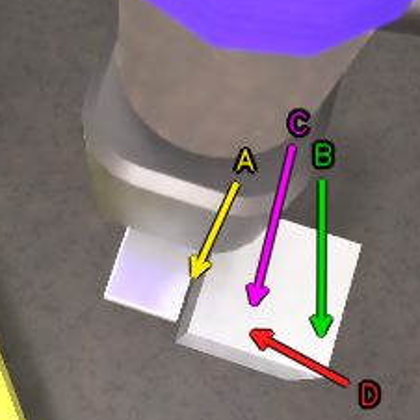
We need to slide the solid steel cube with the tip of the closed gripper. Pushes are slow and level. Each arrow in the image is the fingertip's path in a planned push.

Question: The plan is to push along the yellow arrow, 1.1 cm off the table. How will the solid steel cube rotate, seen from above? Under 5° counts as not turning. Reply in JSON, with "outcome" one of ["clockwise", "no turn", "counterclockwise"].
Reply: {"outcome": "counterclockwise"}
